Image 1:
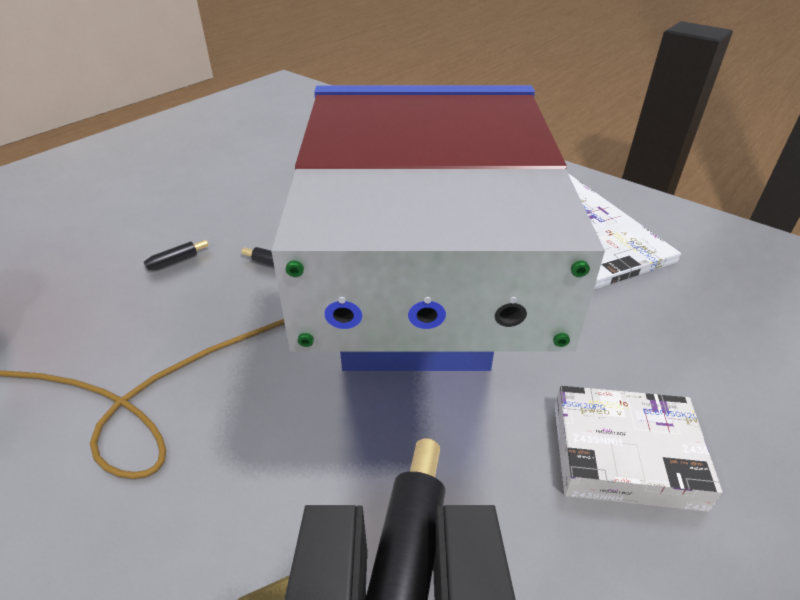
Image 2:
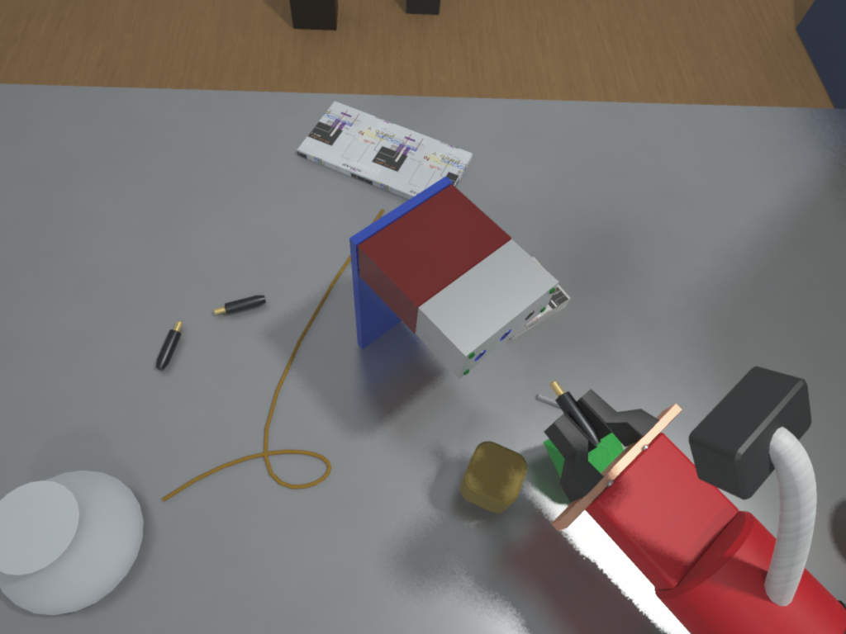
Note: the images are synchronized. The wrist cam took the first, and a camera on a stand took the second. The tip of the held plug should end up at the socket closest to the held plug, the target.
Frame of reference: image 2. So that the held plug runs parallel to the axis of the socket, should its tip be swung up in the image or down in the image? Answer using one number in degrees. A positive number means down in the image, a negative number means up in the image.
+11
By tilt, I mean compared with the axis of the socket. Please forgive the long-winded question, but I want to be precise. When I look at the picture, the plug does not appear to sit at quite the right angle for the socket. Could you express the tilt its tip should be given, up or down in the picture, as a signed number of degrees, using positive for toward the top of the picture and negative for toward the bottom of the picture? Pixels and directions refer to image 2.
-11°
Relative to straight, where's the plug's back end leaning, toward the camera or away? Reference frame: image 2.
It's leaning toward the camera.
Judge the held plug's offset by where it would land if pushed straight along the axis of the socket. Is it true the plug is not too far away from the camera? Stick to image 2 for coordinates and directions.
Yes
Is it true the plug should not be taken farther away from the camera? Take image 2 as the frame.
No
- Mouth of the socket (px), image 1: [427, 315]
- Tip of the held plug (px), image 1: [428, 443]
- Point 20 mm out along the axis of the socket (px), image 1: [429, 366]
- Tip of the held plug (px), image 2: [552, 382]
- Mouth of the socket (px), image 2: [505, 335]
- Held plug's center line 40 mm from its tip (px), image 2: [588, 434]
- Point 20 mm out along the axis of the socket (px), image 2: [526, 355]
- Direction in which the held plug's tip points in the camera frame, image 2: [-0.49, -0.78, 0.39]
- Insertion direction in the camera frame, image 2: [-0.66, -0.68, 0.32]
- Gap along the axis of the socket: 45.0 mm
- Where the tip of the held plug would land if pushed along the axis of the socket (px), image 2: [504, 335]
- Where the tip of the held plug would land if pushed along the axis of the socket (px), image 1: [422, 310]
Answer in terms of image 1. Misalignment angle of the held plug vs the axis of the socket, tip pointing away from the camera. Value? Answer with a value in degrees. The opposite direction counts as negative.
+1
